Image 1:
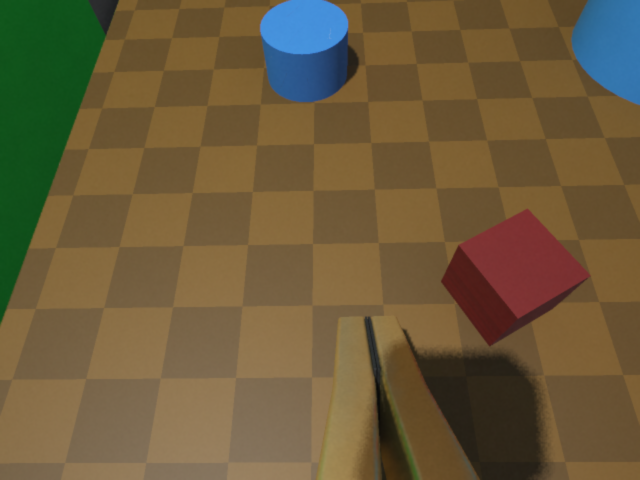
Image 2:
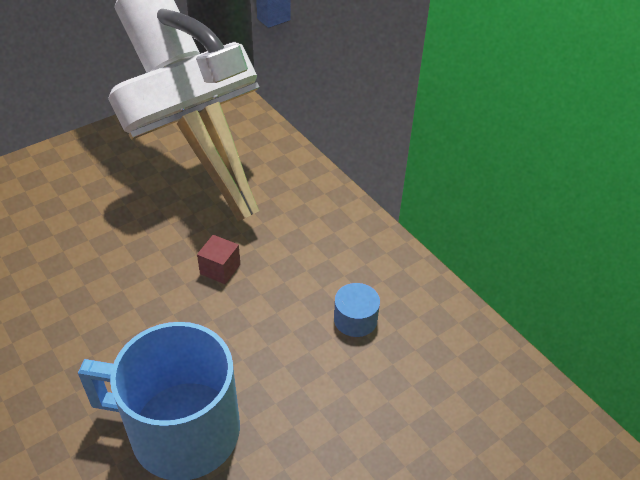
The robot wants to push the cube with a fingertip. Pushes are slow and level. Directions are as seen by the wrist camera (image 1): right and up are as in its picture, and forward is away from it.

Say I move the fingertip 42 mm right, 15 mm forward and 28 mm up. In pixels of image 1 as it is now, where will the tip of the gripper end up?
[493, 251]

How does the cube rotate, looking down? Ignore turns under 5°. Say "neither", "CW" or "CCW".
CW
